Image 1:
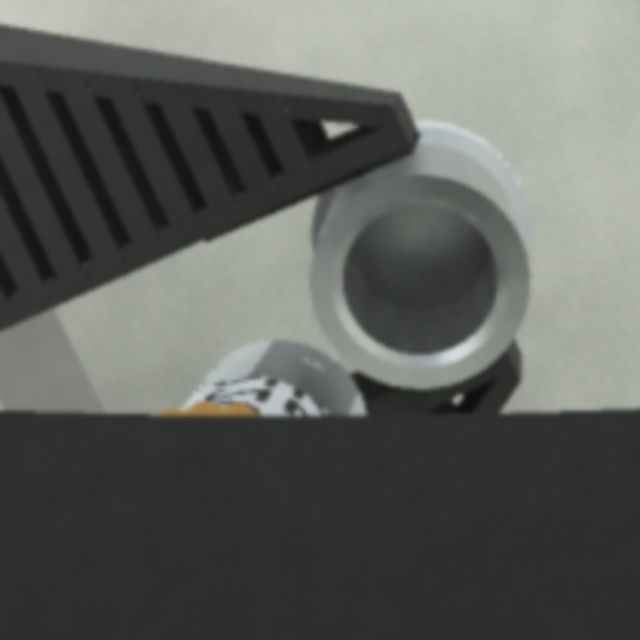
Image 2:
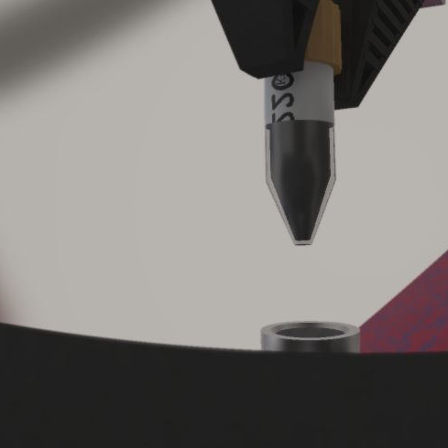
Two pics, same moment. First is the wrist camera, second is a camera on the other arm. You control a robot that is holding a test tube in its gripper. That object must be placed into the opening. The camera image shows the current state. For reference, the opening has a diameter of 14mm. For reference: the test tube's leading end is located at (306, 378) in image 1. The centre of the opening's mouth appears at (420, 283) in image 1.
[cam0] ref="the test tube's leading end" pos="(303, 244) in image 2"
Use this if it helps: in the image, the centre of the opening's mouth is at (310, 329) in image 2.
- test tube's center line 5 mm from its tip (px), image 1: (295, 397)
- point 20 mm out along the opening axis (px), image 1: (418, 342)
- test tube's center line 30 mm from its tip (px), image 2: (298, 76)
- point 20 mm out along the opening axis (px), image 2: (309, 228)
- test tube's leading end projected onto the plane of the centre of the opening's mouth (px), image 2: (303, 339)
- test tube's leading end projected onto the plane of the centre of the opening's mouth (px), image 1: (320, 324)

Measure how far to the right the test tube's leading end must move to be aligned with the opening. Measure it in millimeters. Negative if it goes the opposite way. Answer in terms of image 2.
1

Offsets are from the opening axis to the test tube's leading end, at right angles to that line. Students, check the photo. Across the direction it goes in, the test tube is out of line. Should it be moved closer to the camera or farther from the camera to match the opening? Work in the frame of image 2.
Farther

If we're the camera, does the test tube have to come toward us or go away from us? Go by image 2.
away from us

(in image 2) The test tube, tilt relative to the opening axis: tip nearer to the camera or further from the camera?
further

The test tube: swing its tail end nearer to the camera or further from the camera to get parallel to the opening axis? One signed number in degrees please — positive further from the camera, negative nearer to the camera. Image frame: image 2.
4

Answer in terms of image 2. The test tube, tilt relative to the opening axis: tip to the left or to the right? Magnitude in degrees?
right, 2°

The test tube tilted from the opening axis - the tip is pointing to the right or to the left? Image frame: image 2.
right

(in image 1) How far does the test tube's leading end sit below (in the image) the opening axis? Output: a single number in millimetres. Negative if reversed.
4

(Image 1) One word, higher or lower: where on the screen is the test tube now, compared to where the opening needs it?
lower
